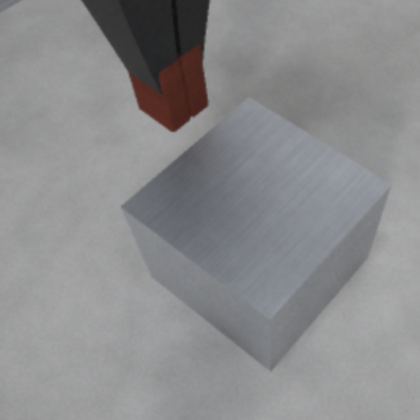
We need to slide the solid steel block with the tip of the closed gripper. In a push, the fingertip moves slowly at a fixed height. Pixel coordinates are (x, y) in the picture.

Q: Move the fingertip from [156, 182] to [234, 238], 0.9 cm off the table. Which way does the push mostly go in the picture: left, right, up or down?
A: right

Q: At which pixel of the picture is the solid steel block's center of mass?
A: [260, 235]

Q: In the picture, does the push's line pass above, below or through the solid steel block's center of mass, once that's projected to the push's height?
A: Through it

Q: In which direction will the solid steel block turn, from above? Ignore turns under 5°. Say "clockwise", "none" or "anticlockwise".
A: none
